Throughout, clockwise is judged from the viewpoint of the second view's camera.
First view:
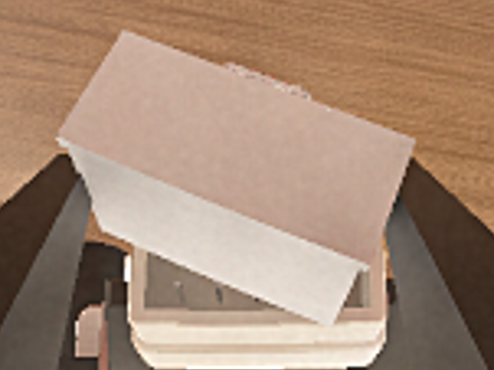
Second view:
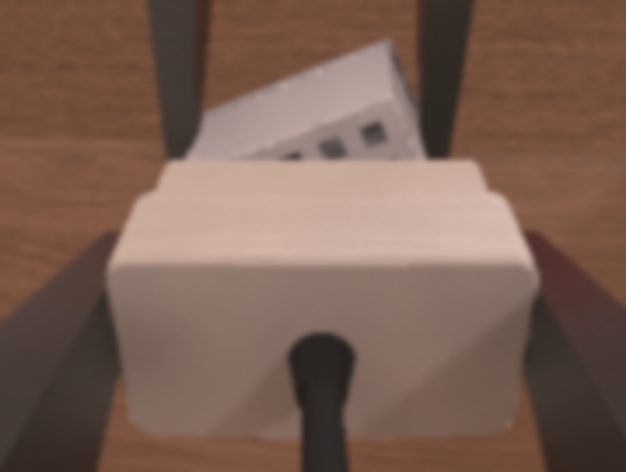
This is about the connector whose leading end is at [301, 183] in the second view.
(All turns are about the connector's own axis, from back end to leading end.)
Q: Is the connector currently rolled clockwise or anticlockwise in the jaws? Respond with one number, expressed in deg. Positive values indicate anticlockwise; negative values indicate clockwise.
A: 23
